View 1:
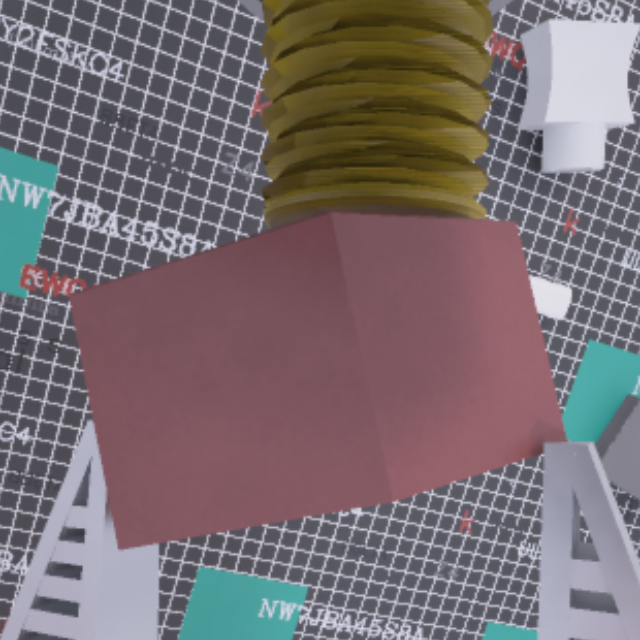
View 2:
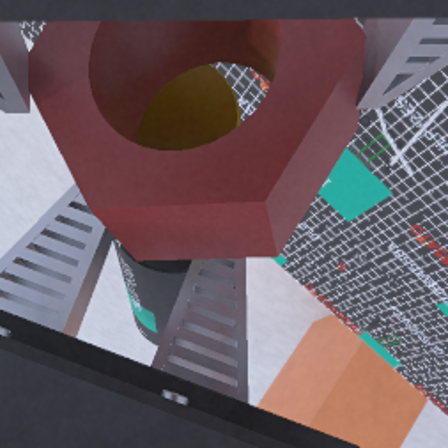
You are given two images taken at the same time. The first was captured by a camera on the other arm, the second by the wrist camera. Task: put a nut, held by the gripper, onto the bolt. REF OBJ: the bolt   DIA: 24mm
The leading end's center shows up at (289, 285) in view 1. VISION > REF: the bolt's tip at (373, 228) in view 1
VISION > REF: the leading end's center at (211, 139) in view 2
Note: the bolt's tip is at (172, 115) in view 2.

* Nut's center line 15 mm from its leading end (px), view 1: (320, 434)
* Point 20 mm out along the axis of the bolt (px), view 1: (370, 419)
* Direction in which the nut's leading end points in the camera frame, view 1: [-0.21, -0.98, 0.05]
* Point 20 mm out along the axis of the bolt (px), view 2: (171, 32)
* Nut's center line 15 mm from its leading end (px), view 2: (190, 81)
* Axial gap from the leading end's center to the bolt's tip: 6.6 mm
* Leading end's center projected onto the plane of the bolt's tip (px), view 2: (209, 159)
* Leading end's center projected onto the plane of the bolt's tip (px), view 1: (289, 217)
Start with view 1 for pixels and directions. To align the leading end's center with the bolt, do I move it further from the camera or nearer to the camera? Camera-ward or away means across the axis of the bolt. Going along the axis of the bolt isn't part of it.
Further
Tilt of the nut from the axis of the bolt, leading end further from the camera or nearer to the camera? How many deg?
4.8 degrees further
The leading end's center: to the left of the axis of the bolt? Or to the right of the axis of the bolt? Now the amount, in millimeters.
8.5 mm left
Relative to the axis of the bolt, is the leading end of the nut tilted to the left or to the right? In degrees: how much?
12.8 degrees left
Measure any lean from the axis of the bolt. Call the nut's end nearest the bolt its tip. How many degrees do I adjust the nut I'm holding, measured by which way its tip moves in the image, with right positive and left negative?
12.8°
